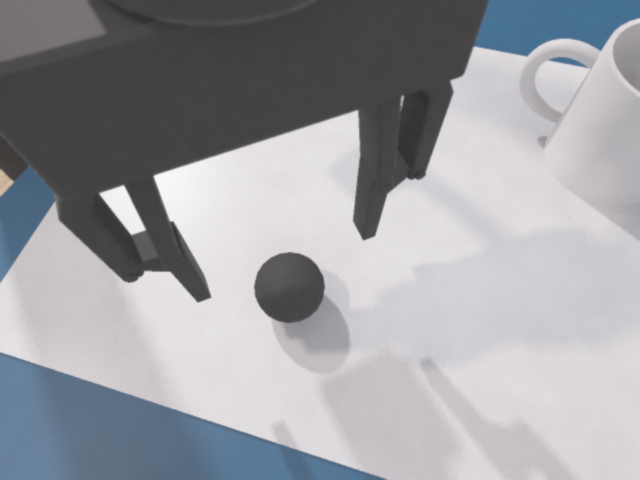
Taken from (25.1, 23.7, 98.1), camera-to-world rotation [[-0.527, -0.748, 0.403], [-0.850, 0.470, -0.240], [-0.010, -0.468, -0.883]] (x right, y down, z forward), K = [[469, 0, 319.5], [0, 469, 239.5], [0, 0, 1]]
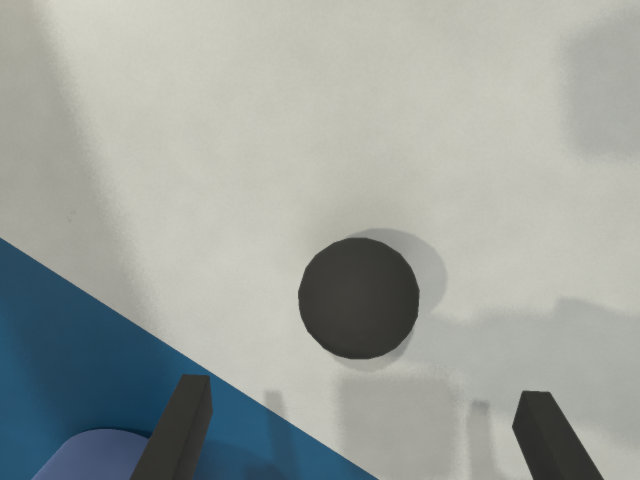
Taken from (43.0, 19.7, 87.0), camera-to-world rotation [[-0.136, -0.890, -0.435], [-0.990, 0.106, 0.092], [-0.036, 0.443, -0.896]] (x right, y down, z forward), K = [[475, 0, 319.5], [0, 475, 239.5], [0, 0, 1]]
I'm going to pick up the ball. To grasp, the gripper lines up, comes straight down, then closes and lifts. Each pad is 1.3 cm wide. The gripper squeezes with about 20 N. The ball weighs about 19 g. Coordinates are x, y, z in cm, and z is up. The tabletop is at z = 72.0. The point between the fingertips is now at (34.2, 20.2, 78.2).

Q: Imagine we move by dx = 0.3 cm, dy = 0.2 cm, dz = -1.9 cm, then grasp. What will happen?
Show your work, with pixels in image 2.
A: Open fingertips: (217, 338) and (486, 351)
Their height above the table: 4.3 cm
Way in: clear.
Between the pads: nothing. They close 0.5 cm short of it.
Answer: The fingers miss it, and close on air.
